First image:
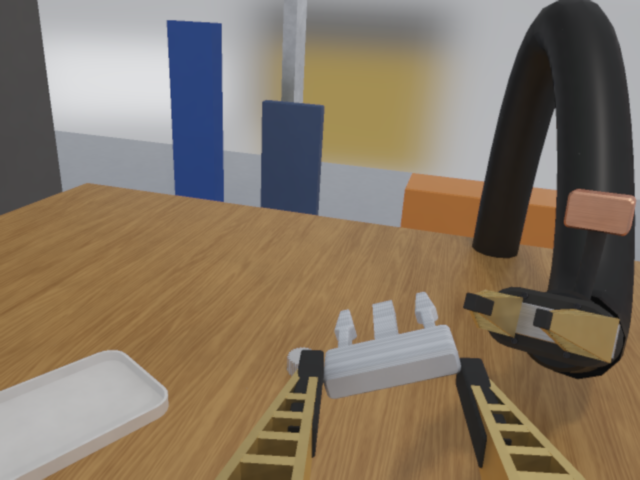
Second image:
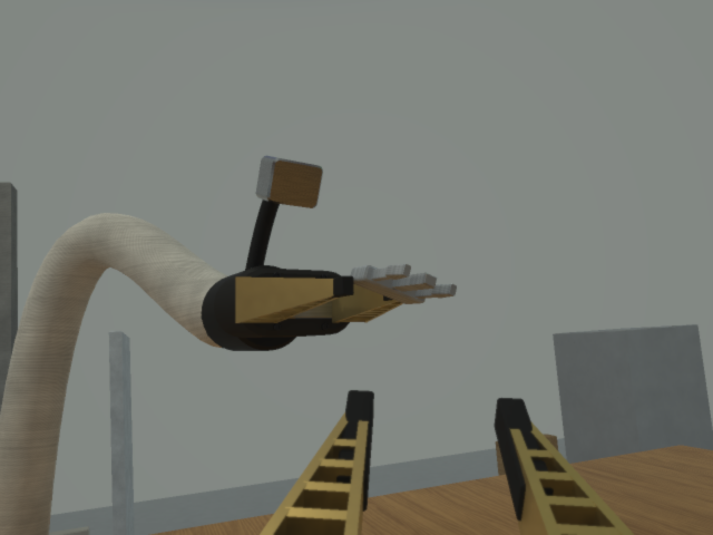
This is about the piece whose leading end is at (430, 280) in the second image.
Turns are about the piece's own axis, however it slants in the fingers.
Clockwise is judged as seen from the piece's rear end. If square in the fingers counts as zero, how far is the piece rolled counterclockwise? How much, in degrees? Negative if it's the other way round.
17
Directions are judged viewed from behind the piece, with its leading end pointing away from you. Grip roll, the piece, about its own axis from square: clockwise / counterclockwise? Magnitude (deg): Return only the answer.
17° counterclockwise
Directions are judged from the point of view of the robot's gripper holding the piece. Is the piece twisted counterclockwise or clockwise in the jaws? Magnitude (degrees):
17° counterclockwise
